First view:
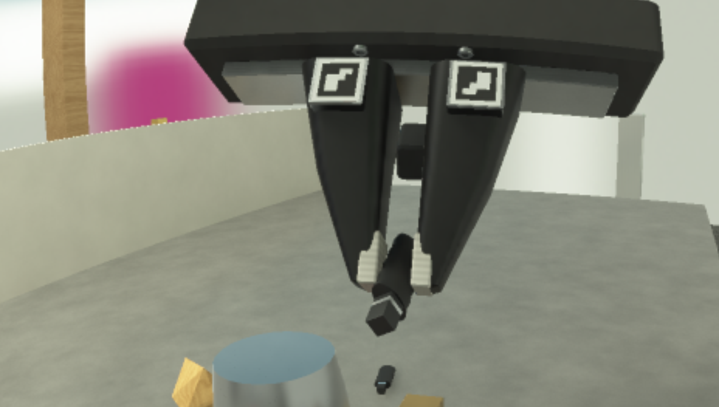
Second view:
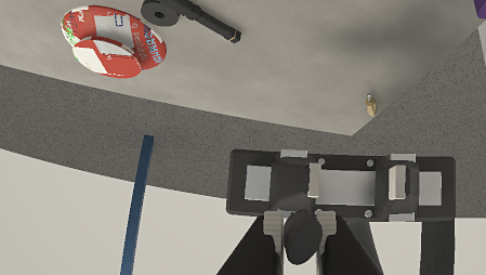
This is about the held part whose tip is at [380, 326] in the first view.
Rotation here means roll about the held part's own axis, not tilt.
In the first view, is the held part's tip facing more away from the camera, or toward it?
Toward
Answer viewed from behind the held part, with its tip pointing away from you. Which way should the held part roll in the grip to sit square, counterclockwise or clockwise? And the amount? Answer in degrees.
31° counterclockwise
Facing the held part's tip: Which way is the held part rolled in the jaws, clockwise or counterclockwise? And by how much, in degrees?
31° counterclockwise
